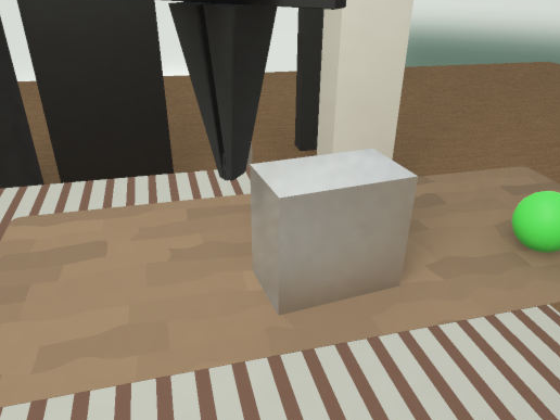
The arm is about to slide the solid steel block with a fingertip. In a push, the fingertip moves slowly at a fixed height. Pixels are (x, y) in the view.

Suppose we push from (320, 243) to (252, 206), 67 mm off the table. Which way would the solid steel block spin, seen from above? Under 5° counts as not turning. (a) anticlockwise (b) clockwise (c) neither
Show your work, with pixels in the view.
In the view, it goes mostly left.
The center of mass is at (328, 227). Projected to the push's height, it's at (329, 205).
The push's line passes below the center of mass.
Pushing left, below the center of mass, turns it clockwise.
Answer: b
